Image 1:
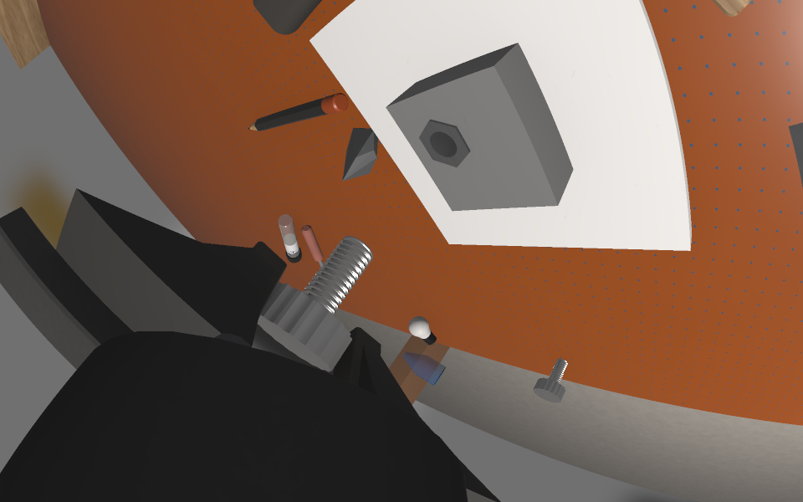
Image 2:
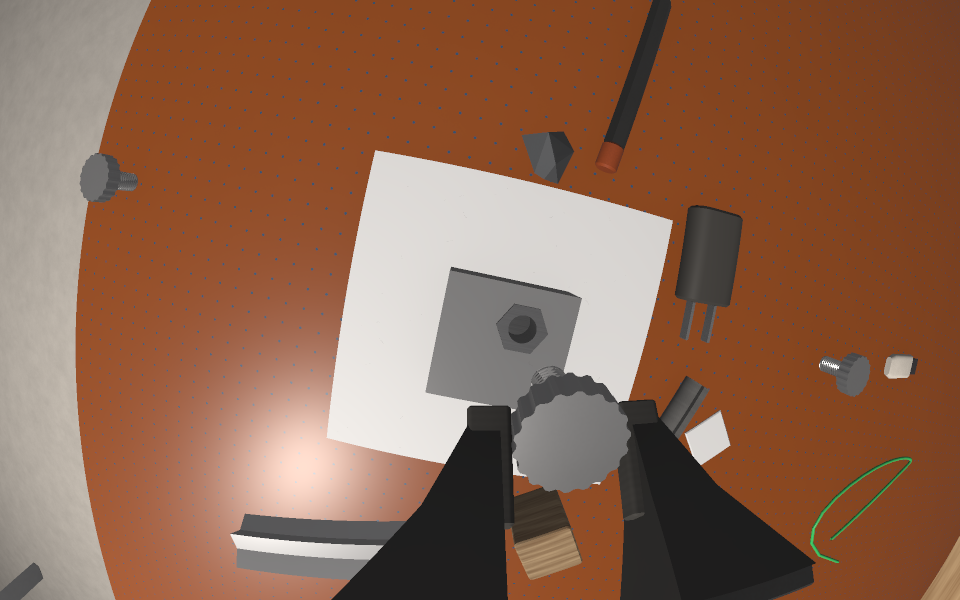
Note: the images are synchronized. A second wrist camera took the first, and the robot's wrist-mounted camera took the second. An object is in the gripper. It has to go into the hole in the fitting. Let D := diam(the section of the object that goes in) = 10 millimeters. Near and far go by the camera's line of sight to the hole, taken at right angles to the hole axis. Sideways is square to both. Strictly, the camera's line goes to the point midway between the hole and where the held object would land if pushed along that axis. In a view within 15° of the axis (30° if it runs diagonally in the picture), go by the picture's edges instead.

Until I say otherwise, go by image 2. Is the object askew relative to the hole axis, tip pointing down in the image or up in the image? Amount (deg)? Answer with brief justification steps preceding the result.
Tip at (549, 382)
30 mm back along its center line: (571, 442)
If it were straight, that would be at (578, 430)
The difference has a component of 12.1 px down in the image
At about 4.48 px/mm, that's 12.1 / 4.48 = 2.7 mm
Its back end leans asin(2.7 / 30) = 5° that way, so its tip points up in the image
Final answer: Up, 5°
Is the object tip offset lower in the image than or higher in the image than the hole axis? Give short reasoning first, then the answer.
Tip at (549, 382), hole at (522, 329)
Gap along the axis ≈ 51.1 mm
Pushed straight in, it lands at (522, 338)
Its miss has a component of 9.0 px down in the image
Scale that way ≈ 2.61 px/mm
Offset = 9.0 / 2.61 = 3.4 mm
Final answer: Lower
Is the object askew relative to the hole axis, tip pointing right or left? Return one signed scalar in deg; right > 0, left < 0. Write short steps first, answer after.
Tip at (549, 382)
30 mm back along its center line: (571, 442)
If it were straight, that would be at (578, 430)
The difference has a component of 5.4 px left
At about 4.85 px/mm, that's 5.4 / 4.85 = 1.1 mm
Its back end leans asin(1.1 / 30) = 2° that way, so its tip points right
Final answer: 2
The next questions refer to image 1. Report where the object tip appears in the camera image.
(358, 247)
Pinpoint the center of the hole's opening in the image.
(443, 144)
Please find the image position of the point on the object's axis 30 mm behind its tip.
(292, 338)
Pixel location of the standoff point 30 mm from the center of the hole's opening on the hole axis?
(395, 199)
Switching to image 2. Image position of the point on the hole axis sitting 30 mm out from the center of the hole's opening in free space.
(536, 349)
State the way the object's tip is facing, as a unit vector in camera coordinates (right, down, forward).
[0.00, -0.21, 0.98]
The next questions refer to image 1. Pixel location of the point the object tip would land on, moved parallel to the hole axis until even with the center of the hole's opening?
(449, 141)
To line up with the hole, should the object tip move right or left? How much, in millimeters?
Left, 1.0 mm
